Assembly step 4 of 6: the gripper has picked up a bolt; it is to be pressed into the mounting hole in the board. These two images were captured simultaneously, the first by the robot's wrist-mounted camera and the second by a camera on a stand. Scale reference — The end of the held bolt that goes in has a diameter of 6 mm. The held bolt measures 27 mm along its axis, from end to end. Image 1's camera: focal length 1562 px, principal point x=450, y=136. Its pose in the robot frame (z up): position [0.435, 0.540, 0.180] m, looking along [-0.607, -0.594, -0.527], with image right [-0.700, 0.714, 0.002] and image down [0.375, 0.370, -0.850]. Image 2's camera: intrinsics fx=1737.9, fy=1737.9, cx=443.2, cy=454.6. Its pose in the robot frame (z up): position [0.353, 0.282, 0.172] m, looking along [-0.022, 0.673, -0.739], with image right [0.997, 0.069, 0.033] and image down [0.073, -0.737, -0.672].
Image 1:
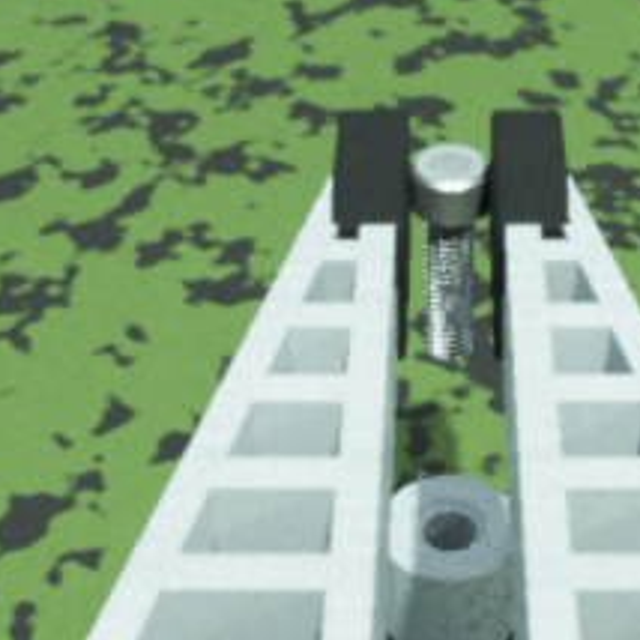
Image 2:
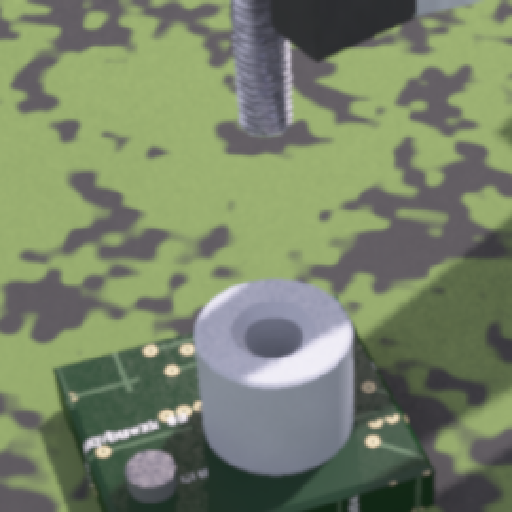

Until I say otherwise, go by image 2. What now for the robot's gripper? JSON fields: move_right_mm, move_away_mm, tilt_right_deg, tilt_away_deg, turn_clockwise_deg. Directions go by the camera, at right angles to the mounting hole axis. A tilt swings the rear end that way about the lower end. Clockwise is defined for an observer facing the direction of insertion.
{"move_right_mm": -0.4, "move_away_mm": -0.2, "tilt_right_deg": 0, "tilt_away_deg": 0, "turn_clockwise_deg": 0}
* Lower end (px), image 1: x=449, y=346
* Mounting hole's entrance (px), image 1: x=450, y=524
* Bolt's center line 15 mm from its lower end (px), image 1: x=449, y=248
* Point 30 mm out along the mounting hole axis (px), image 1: x=450, y=350
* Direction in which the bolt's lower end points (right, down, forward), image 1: [0.00, 0.85, 0.53]
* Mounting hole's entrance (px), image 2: x=273, y=329
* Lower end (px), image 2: x=265, y=122
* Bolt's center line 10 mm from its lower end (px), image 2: x=261, y=44
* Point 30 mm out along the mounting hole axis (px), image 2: x=262, y=130
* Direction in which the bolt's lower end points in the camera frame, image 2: [-0.03, 0.67, 0.74]
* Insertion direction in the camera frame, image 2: [-0.03, 0.67, 0.74]
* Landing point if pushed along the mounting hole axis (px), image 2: x=276, y=328
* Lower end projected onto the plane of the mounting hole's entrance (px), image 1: x=449, y=526
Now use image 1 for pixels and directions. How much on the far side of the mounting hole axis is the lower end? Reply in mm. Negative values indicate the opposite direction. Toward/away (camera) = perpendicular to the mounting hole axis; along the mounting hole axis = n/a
-0.4
